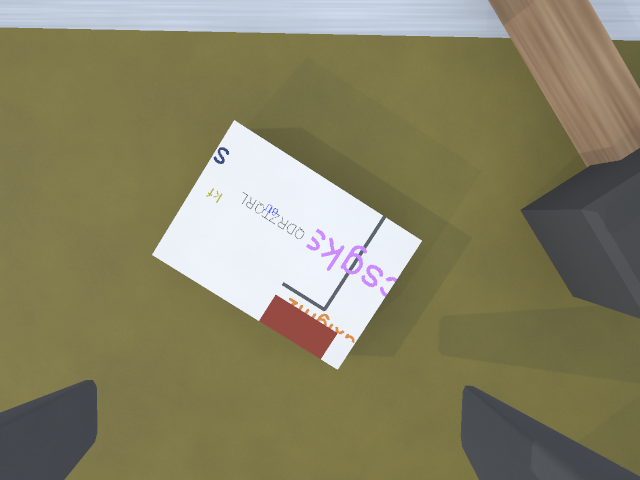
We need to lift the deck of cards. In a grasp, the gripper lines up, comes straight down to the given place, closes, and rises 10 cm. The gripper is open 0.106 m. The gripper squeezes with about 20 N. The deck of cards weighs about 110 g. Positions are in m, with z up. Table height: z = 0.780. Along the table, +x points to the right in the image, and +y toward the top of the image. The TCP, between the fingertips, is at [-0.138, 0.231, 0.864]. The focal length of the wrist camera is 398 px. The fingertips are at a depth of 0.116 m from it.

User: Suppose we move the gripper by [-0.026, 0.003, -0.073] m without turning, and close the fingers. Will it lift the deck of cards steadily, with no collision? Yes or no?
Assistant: No
